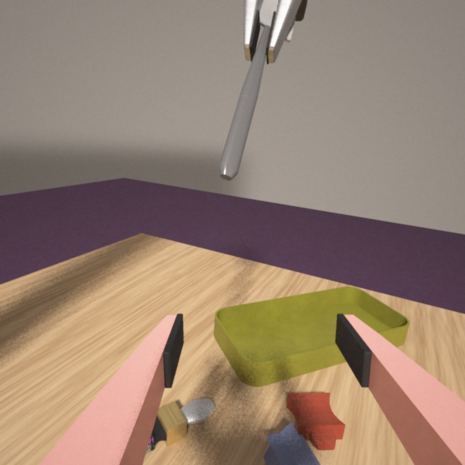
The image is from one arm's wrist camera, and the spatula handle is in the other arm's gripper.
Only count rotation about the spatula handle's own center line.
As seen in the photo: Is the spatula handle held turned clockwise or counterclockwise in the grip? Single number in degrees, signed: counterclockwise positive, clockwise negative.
-29

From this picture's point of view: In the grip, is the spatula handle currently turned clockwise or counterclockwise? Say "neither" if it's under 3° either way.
Clockwise

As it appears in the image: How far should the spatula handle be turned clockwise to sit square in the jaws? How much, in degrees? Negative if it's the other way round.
-29

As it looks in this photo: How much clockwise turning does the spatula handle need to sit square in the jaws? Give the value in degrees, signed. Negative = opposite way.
-29
